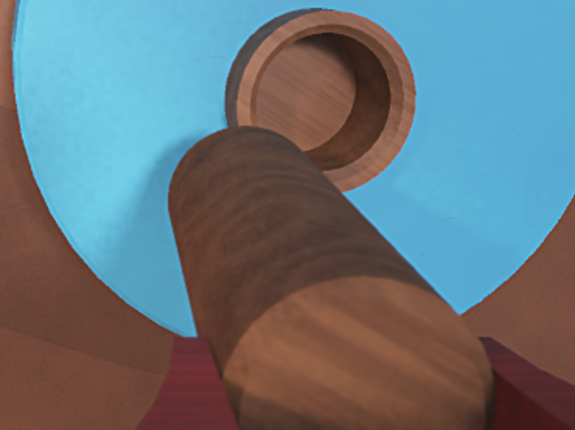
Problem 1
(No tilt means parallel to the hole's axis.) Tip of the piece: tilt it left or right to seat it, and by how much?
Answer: Left by 8°
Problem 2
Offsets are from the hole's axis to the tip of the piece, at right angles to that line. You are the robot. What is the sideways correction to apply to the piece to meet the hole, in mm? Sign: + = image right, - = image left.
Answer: +22.7 mm
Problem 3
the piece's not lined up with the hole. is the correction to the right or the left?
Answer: to the right
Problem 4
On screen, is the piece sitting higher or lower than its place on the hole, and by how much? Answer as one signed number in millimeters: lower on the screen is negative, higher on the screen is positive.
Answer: -15.8 mm
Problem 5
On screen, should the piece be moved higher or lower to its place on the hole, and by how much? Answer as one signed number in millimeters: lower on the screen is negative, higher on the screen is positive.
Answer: +15.8 mm
